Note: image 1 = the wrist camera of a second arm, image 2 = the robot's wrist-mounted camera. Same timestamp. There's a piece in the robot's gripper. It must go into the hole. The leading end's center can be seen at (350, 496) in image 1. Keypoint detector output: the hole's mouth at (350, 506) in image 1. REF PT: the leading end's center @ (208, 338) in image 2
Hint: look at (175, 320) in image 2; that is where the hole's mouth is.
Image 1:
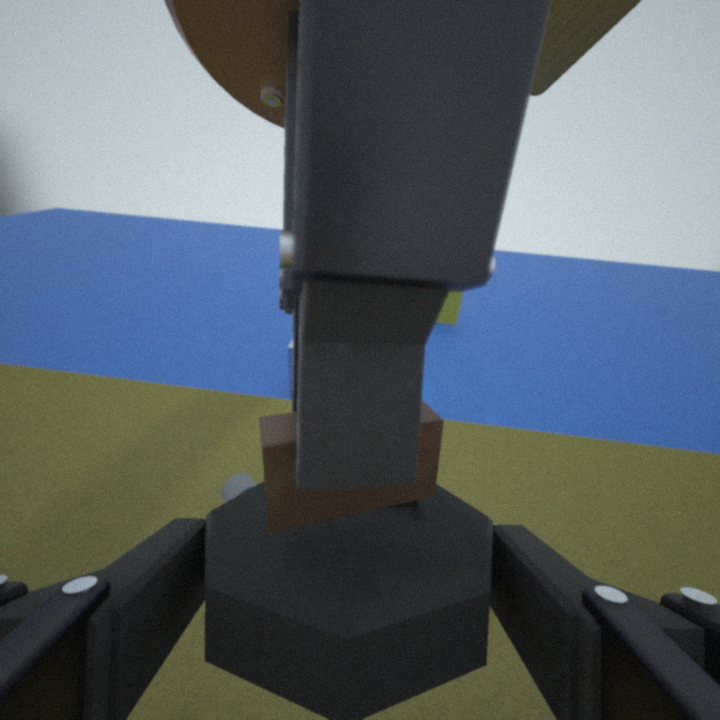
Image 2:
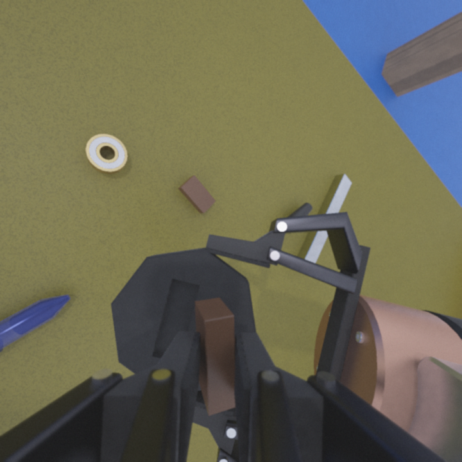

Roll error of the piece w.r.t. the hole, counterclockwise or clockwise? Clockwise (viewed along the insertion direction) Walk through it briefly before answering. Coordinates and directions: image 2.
Across its leading end, its midline runs from (196, 340) to (220, 335)
Matched to the hole, that would run from (196, 337) to (220, 339)
So it's rolled about 17° counterclockwise
Answer: counterclockwise
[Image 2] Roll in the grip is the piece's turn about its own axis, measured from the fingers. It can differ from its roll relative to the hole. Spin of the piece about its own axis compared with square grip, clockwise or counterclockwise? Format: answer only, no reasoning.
counterclockwise
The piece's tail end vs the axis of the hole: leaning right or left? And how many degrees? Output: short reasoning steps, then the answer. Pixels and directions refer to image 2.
Leading end at (208, 338)
20 mm back along its center line: (221, 364)
If it were straight, that would be at (205, 361)
The difference has a component of 15.8 px right
At about 2.64 px/mm, that's 15.8 / 2.64 = 6.0 mm
Its tail end leans asin(6.0 / 20) = 17° that way, so its leading end points left
Answer: right, 17°
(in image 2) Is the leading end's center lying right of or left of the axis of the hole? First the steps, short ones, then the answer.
Leading end at (208, 338), hole at (175, 320)
Gap along the axis ≈ 10.8 mm
Pushed straight in, it lands at (209, 328)
Its miss has a component of 34.9 px right
Scale that way ≈ 1.96 px/mm
Offset = 34.9 / 1.96 = 17.8 mm
Answer: right
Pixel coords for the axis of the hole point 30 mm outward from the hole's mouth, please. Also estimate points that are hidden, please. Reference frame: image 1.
(353, 400)
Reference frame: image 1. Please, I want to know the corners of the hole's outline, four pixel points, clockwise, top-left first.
(284, 493), (417, 496), (426, 520), (272, 517)
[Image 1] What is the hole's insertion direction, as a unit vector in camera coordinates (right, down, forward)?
[-0.03, 1.00, 0.05]
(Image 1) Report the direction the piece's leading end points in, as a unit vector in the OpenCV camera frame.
[-0.02, 0.94, 0.34]
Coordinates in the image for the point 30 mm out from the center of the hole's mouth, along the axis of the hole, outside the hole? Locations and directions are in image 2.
(159, 349)
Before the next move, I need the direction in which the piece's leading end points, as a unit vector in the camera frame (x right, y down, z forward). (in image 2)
[-0.33, -0.06, 0.94]
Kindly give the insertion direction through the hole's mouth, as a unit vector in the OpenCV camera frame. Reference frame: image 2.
[-0.04, 0.03, 1.00]
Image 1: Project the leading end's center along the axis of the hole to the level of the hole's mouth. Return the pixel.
(349, 542)
